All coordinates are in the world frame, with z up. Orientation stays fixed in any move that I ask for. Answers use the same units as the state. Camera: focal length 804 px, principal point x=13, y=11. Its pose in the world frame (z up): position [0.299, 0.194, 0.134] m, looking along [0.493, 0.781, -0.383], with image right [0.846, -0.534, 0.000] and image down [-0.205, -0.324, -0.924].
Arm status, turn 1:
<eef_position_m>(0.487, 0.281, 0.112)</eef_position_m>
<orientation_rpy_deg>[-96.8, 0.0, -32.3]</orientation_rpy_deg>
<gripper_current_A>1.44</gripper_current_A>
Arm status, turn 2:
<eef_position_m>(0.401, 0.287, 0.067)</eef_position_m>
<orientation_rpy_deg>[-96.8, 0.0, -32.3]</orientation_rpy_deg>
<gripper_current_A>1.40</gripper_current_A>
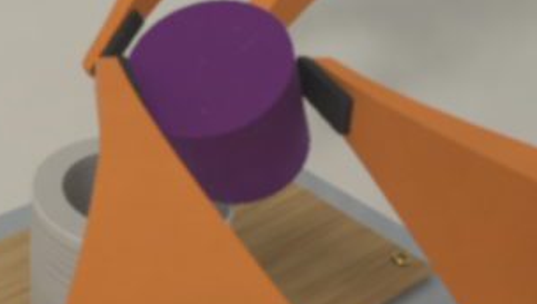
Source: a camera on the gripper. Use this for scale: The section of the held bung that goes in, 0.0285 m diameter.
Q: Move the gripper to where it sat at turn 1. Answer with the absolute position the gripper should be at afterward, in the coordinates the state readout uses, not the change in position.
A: (0.487, 0.281, 0.112)
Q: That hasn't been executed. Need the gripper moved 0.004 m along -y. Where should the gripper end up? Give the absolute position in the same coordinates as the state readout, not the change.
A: (0.401, 0.283, 0.067)
